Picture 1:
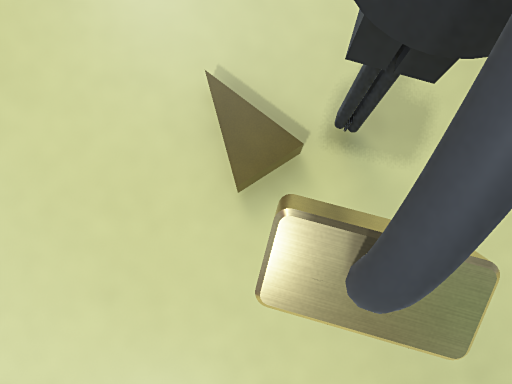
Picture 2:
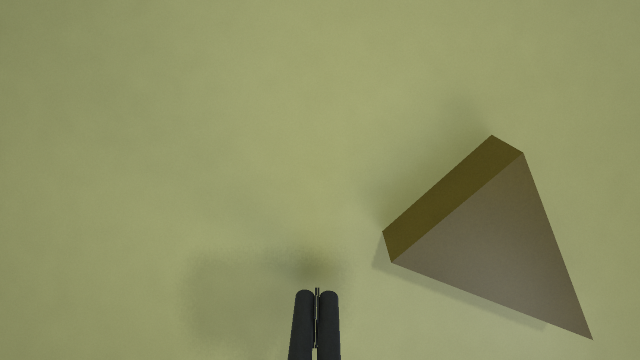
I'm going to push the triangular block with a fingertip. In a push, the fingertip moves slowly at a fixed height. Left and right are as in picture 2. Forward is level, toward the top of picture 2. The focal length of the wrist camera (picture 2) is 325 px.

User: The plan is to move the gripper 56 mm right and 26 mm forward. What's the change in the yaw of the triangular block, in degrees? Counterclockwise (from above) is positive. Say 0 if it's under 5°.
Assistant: -17

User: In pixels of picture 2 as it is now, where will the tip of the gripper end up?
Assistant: (482, 244)

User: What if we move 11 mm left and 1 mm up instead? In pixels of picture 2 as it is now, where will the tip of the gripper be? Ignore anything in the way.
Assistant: (288, 302)

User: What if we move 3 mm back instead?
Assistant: (316, 307)

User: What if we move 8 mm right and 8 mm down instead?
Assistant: (336, 287)
